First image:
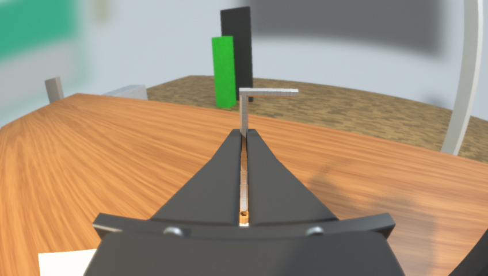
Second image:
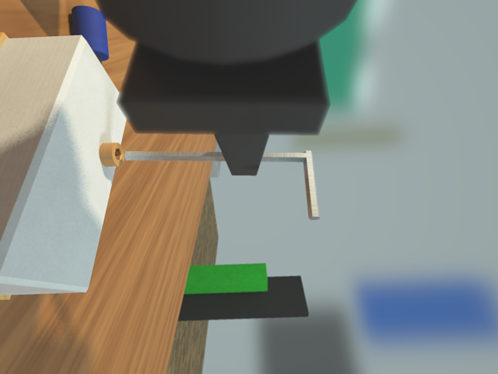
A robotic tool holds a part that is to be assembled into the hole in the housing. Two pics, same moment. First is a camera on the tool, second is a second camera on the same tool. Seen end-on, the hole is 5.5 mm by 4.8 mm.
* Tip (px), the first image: (244, 209)
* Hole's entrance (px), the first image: (244, 213)
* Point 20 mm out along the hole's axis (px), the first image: (242, 192)
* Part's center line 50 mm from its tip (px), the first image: (244, 145)
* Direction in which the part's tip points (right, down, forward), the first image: [0.00, 0.91, 0.42]
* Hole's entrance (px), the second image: (118, 154)
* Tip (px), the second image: (126, 155)
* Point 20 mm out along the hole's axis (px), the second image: (163, 152)
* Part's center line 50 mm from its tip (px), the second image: (238, 156)
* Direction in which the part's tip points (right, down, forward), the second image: [-1.00, -0.01, 0.01]
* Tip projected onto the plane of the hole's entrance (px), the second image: (119, 156)
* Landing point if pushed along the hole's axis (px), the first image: (244, 211)

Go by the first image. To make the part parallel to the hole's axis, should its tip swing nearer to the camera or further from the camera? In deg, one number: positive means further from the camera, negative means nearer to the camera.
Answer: 1

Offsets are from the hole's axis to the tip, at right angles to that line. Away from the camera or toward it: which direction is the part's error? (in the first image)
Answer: Away from the camera.

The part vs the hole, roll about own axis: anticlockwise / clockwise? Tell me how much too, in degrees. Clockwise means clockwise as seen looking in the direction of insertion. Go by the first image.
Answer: Can't tell exactly from this view: somewhere between 28° clockwise and 3° anticlockwise. I'd look again from closer, or from another side.
